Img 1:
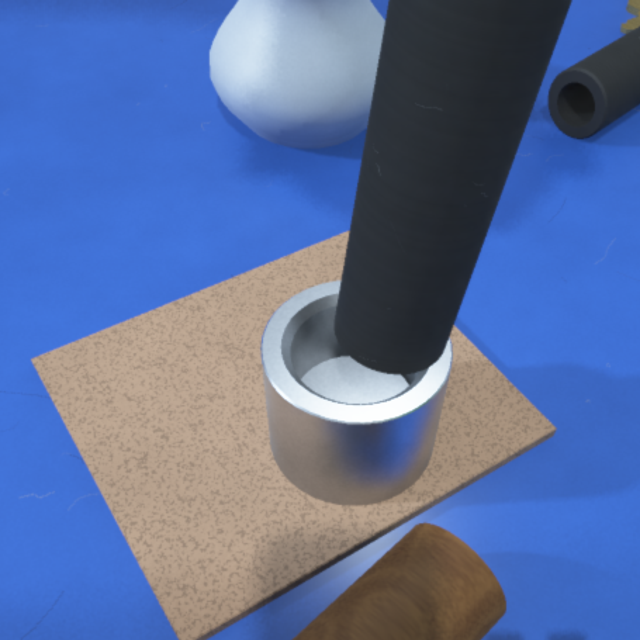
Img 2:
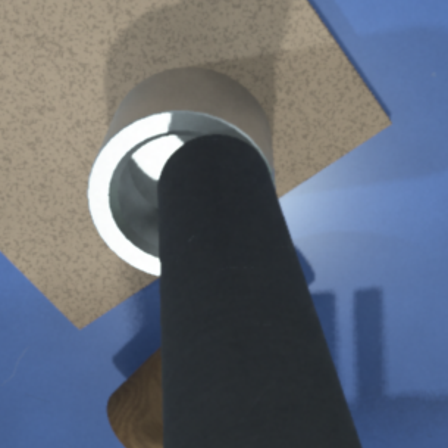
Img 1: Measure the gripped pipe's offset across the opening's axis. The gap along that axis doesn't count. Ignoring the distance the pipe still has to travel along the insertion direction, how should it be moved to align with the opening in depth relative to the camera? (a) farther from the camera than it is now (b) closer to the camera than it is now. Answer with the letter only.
b
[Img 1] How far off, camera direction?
4.0 mm too far from the camera.
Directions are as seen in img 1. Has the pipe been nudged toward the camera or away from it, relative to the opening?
Away from it
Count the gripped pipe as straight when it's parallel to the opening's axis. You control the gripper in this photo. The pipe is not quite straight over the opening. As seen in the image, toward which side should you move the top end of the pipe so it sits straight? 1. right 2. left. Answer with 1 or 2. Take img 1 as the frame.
2
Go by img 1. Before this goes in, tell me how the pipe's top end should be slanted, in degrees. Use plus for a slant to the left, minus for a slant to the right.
+6°
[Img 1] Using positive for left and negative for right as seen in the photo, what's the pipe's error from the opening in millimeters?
-7.3 mm
